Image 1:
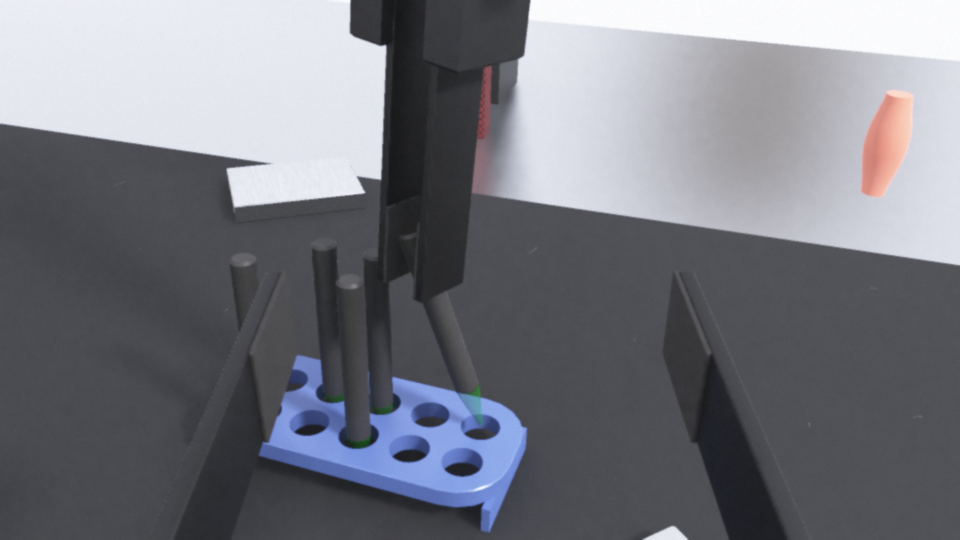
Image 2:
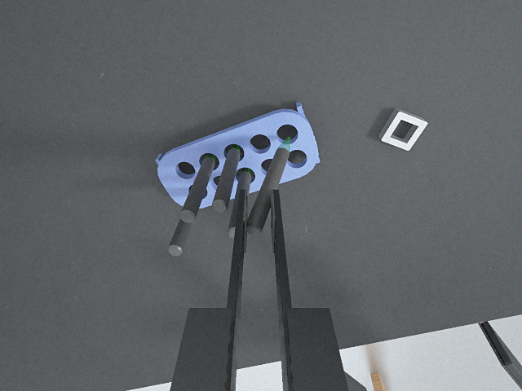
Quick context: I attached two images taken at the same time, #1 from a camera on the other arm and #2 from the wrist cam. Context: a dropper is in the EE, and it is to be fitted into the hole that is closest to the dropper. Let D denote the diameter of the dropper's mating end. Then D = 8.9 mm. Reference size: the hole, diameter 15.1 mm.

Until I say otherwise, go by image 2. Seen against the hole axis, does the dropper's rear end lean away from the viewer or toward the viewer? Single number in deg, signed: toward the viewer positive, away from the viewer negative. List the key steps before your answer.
Tip at (288, 137)
50 mm back along its center line: (270, 185)
If it were straight, that would be at (290, 173)
The difference has a component of 12.6 px away from the viewer
At about 1.51 px/mm, that's 12.6 / 1.51 = 8.3 mm
Its rear end leans asin(8.3 / 50) = 10° that way, so its tip points toward the viewer
Final answer: -10

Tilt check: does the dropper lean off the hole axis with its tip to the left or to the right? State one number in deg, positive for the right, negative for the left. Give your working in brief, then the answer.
Tip at (288, 137)
50 mm back along its center line: (270, 185)
If it were straight, that would be at (290, 173)
The difference has a component of 21.8 px to the left
At about 1.76 px/mm, that's 21.8 / 1.76 = 12.4 mm
Its rear end leans asin(12.4 / 50) = 14° that way, so its tip points to the right
Final answer: 14

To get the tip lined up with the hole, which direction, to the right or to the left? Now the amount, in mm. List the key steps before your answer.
Tip at (288, 137), hole at (287, 134)
Gap along the axis ≈ 2.6 mm
Pushed straight in, it lands at (288, 136)
Its miss has a component of 1.0 px to the right
Scale that way ≈ 1.44 px/mm
Offset = 1.0 / 1.44 = 0.7 mm
Final answer: Left, 0.7 mm

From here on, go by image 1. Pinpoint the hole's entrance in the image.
(480, 426)

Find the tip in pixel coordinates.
(480, 423)

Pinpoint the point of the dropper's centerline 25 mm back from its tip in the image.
(461, 371)

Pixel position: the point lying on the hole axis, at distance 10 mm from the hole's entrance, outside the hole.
(481, 406)

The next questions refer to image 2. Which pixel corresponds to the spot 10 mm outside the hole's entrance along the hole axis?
(287, 140)

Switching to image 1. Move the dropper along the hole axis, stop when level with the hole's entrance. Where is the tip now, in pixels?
(480, 429)

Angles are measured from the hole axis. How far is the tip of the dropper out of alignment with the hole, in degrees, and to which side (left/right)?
17 degrees, right

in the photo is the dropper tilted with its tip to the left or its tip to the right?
right
